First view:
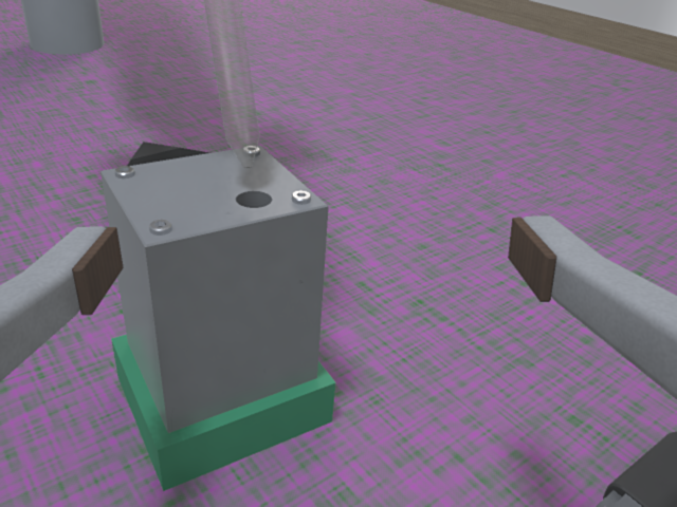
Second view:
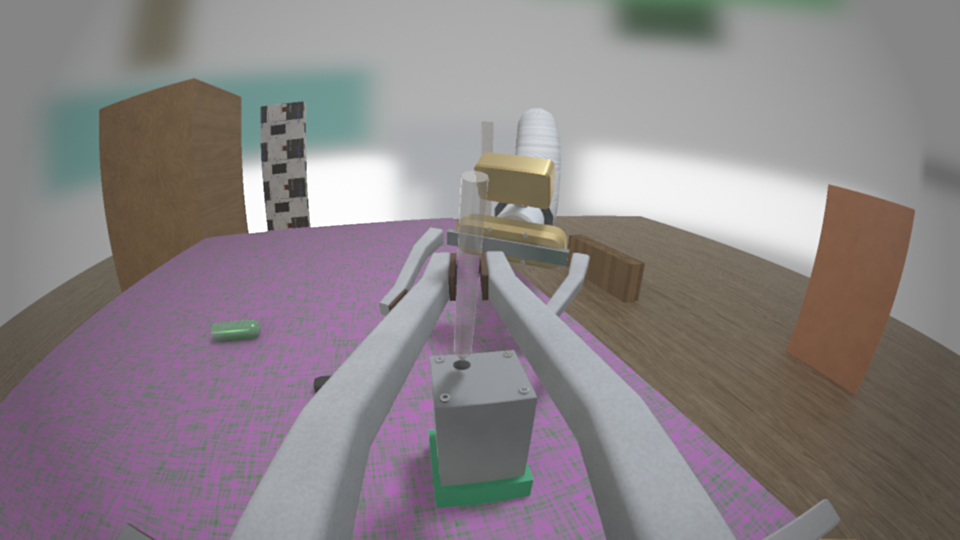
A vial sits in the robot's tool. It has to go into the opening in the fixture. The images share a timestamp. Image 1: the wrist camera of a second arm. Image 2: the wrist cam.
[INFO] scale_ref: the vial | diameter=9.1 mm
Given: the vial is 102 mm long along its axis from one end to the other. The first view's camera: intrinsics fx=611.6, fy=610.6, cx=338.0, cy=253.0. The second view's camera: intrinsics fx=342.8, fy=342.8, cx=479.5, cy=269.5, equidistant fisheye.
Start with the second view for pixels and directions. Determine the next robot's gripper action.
Swing the vial's top 2° left and 21° away from the camera, pivoting on its tip. Shift the vial 4.9 mm away from the camera. Then slide it straight in.
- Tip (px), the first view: [247, 167]
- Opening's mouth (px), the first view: [253, 199]
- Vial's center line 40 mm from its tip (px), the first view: [223, 11]
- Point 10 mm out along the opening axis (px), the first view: [253, 165]
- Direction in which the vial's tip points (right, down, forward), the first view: [0.11, 0.96, 0.25]
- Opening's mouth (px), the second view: [461, 364]
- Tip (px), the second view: [462, 359]
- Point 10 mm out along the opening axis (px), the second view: [461, 349]
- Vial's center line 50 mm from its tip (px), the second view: [466, 290]
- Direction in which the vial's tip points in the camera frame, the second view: [-0.08, 0.76, 0.64]
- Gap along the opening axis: 7.3 mm
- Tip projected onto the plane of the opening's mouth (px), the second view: [462, 370]
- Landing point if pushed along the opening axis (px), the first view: [247, 191]

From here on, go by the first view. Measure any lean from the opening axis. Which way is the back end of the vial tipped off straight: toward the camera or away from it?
The back end is tipped away from the camera.

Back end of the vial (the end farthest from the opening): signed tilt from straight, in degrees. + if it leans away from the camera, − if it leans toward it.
19°
